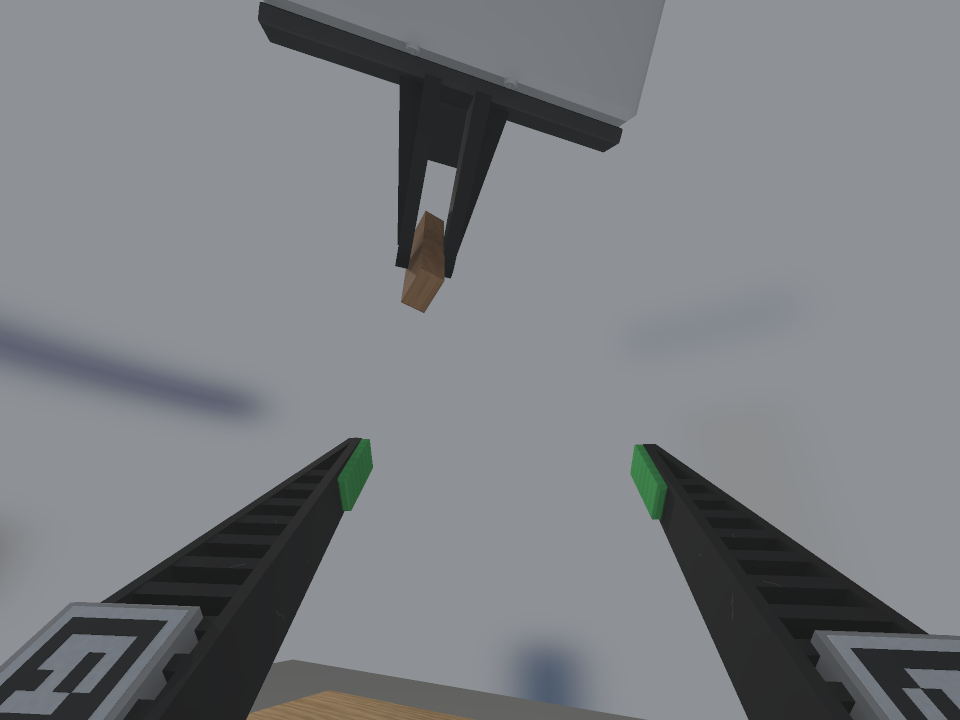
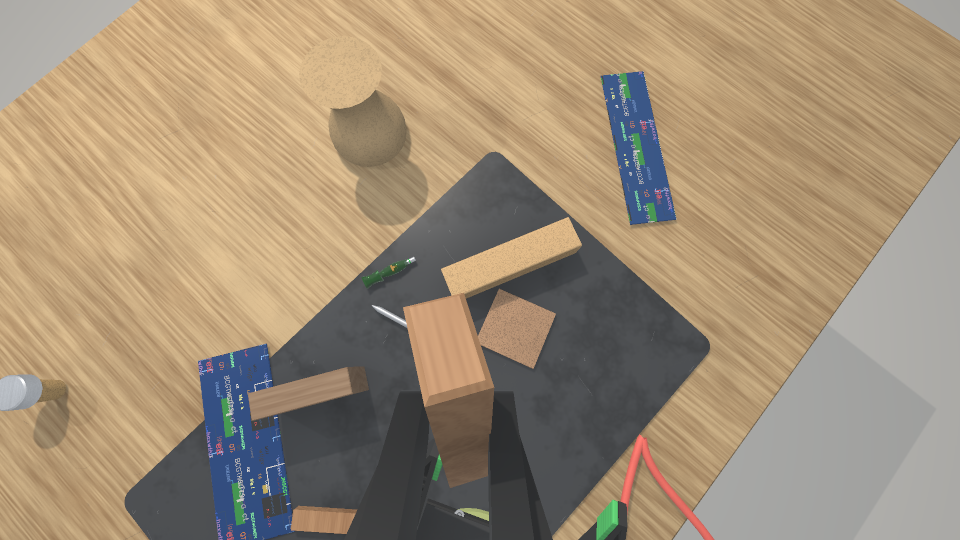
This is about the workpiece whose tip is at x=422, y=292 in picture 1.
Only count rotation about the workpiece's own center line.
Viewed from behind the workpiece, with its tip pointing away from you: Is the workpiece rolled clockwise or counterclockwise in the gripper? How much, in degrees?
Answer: 16.3° counterclockwise

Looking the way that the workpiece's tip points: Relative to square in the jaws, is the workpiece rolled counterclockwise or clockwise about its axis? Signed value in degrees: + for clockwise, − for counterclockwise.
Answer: -16.3

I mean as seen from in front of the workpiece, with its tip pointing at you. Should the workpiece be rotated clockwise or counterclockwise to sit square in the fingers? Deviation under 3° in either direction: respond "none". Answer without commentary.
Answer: Counterclockwise

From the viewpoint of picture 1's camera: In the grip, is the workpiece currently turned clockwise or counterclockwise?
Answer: Clockwise
